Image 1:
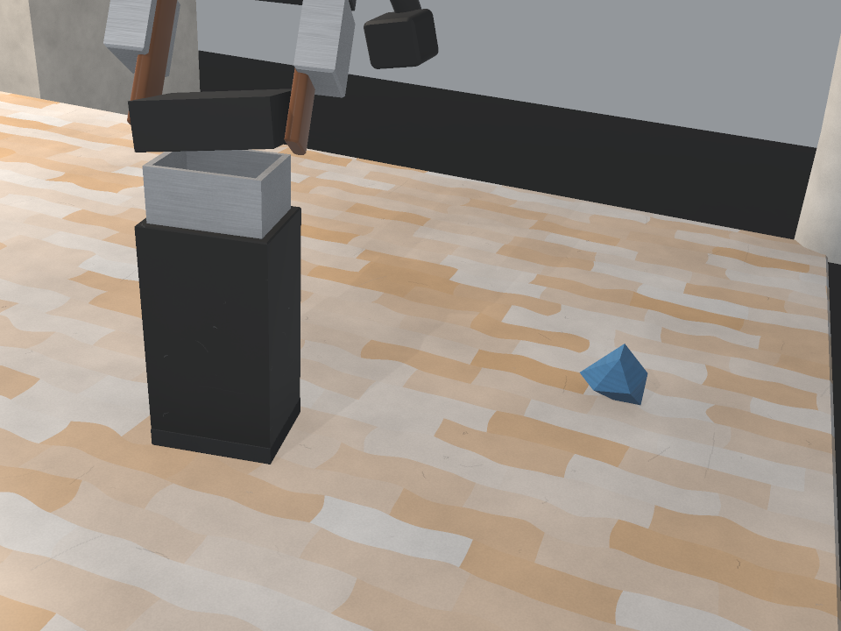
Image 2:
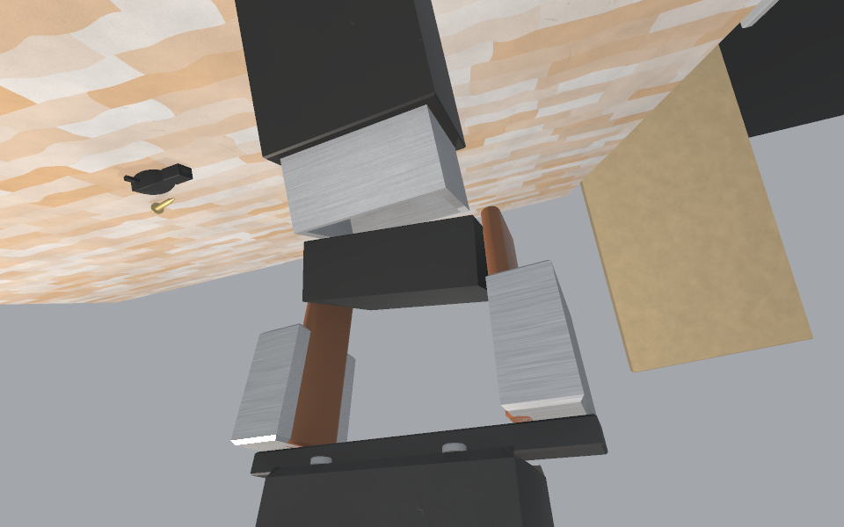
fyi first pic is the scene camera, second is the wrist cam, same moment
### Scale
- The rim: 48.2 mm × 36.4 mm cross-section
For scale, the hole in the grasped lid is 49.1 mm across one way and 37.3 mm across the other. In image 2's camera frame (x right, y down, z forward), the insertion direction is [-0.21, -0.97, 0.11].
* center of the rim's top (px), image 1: (219, 159)
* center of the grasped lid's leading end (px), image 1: (222, 143)
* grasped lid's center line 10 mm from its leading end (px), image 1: (219, 117)
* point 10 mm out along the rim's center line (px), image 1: (218, 135)
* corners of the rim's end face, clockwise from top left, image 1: (142, 165), (181, 140), (290, 154), (261, 180)
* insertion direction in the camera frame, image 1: [-0.07, 0.89, 0.45]
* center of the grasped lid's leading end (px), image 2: (410, 244)
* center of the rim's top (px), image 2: (389, 221)
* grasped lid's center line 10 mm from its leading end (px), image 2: (411, 274)
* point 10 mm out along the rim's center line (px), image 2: (395, 250)
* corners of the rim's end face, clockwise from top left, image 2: (293, 233), (445, 187), (469, 210), (350, 244)
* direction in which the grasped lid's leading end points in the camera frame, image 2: [-0.04, -0.98, 0.20]
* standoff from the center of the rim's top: 8.5 mm
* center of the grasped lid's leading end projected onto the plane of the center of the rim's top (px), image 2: (405, 220)
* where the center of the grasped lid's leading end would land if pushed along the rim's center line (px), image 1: (223, 164)

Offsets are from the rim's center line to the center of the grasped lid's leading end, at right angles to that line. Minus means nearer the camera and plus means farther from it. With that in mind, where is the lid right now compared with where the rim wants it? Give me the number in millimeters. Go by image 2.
+3.6 mm

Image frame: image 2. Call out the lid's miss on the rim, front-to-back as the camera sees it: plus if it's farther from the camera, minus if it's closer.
+3.6 mm

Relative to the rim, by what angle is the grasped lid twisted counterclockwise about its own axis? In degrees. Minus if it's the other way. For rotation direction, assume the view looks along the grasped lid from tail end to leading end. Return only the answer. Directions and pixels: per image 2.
+3.3

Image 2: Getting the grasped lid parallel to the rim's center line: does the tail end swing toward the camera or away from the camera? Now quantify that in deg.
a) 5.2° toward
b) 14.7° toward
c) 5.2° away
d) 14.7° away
c

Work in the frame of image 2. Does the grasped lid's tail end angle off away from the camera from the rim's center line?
no

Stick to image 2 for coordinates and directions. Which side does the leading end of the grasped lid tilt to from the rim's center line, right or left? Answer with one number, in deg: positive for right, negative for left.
+9.9

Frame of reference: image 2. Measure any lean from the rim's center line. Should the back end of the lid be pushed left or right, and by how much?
Right, 9.9°

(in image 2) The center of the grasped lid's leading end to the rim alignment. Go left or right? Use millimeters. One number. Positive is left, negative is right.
+5.2

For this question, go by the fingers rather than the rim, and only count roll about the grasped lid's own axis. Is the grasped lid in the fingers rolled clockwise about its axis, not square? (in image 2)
yes

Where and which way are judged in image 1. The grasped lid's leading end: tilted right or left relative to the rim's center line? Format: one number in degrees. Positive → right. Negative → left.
+4.1

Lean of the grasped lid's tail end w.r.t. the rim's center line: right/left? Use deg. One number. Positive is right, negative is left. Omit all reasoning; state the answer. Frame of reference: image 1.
-4.1
